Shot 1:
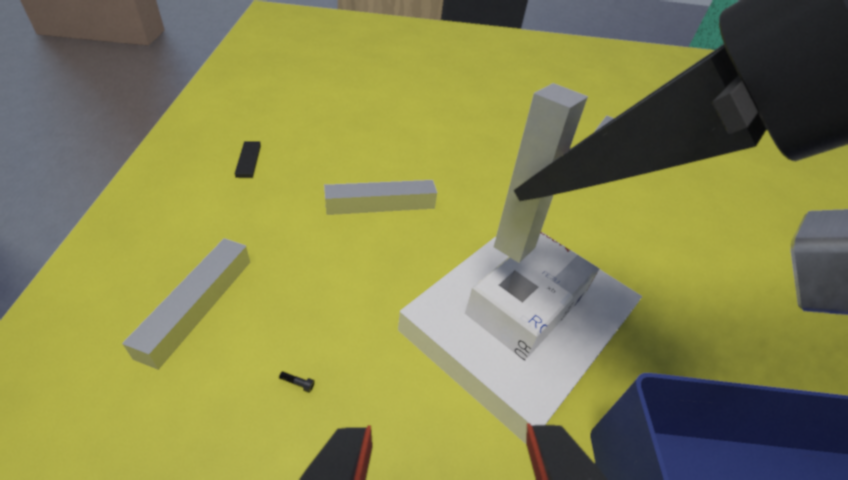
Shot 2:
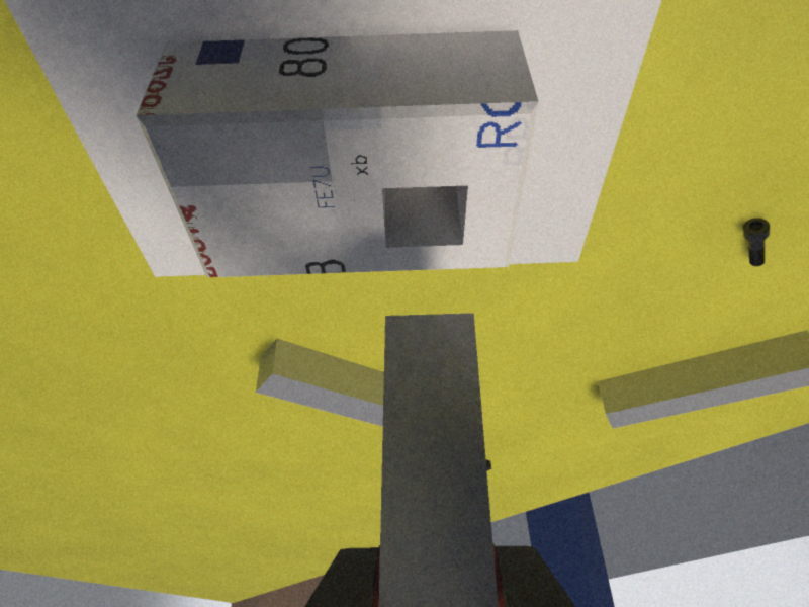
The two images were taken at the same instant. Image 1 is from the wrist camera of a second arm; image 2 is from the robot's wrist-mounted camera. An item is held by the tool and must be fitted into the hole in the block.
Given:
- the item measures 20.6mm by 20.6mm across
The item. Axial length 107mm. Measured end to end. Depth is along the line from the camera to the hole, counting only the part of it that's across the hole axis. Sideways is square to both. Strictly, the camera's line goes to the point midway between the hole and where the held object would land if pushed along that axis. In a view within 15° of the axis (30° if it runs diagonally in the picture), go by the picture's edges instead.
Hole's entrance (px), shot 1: (518, 286)
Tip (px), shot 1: (514, 247)
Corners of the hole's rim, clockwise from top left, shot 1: (497, 285), (514, 269), (539, 286), (522, 303)
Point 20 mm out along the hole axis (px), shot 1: (526, 267)
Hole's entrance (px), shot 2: (424, 218)
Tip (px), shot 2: (430, 337)
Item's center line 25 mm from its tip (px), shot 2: (433, 433)
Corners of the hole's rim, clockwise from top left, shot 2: (382, 188), (468, 185), (463, 244), (385, 247)
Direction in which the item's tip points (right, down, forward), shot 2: [0.00, -0.82, 0.58]
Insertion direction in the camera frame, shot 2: [-0.03, -0.79, 0.61]
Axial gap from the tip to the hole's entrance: 29.1 mm
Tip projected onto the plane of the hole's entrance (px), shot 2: (424, 250)
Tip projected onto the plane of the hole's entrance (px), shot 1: (504, 275)
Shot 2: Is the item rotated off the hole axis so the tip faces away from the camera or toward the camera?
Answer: Toward
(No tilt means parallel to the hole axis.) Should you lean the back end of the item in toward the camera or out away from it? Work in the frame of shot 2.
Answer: toward
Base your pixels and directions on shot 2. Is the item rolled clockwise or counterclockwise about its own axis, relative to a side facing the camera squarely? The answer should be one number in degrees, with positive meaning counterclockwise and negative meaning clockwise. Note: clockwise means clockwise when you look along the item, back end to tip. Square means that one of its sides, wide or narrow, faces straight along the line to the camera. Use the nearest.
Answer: 0
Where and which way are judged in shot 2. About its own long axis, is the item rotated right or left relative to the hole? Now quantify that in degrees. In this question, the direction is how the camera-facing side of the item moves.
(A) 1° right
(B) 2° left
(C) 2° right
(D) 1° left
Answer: B
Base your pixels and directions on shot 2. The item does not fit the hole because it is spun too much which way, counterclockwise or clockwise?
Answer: counterclockwise
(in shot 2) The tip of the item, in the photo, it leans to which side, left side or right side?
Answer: right
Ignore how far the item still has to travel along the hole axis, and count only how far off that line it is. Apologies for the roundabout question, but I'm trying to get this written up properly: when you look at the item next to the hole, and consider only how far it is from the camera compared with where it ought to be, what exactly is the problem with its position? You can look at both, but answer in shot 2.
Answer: It's too far from the camera
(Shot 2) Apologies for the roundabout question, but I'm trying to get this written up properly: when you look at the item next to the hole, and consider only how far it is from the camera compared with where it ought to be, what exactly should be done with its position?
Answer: Move it closer to the camera
